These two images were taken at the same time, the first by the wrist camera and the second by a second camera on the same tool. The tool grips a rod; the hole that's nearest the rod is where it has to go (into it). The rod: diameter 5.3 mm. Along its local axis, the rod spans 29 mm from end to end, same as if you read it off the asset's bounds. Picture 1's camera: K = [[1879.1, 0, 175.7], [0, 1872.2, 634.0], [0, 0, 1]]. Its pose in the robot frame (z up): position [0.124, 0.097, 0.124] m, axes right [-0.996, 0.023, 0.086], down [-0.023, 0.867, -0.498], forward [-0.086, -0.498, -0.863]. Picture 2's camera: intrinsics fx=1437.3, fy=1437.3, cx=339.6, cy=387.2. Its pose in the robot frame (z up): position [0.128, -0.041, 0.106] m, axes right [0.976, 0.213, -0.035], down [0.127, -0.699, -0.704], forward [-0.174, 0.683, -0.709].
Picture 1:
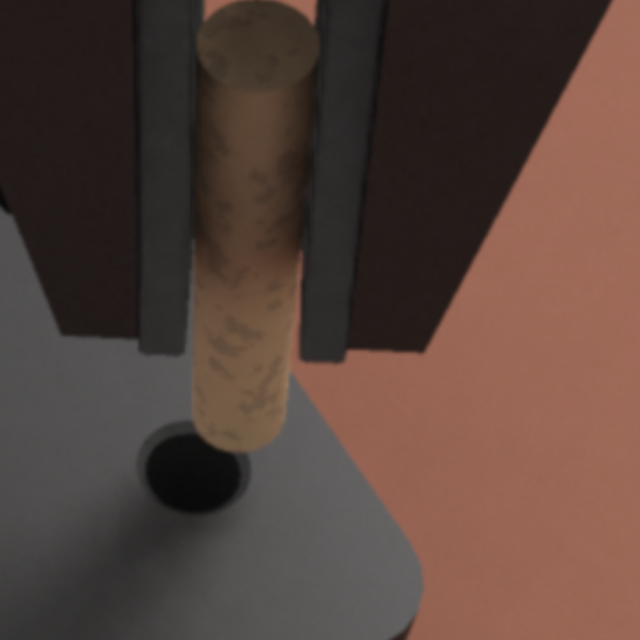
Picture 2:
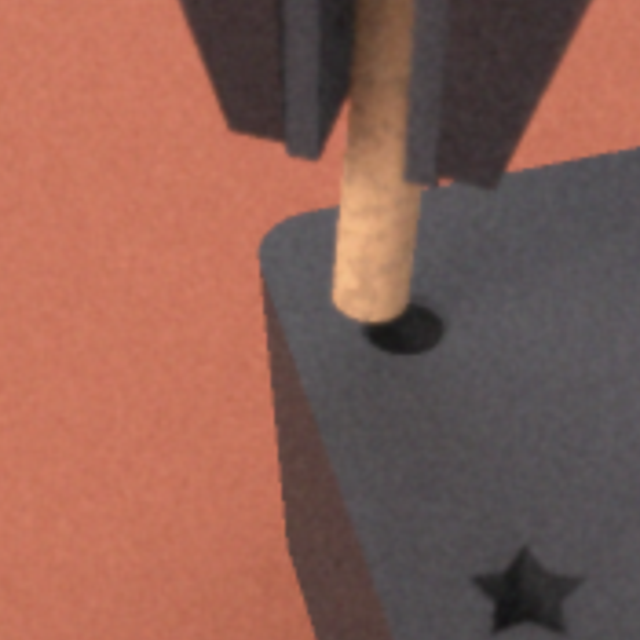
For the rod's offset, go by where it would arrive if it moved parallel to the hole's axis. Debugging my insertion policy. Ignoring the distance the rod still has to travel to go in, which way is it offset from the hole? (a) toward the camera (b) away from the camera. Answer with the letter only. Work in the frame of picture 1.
b

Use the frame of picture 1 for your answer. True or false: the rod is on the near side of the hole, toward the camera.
False

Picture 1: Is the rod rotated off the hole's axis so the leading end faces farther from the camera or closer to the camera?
Farther

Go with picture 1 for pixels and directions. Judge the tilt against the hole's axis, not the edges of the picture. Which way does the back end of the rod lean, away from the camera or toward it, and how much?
Toward the camera, 5 degrees.

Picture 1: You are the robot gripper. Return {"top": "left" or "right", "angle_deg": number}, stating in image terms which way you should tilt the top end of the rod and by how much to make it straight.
{"top": "right", "angle_deg": 4}

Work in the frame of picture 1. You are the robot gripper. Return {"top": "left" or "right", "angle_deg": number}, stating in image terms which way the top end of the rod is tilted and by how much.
{"top": "left", "angle_deg": 4}
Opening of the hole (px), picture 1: (193, 467)
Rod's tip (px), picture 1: (238, 412)
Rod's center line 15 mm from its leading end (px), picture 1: (247, 248)
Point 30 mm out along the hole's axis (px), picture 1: (258, 75)
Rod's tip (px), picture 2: (370, 297)
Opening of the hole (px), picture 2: (405, 323)
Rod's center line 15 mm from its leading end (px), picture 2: (389, 113)
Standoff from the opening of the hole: 3.5 mm
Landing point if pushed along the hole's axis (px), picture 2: (371, 333)
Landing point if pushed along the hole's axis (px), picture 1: (231, 448)
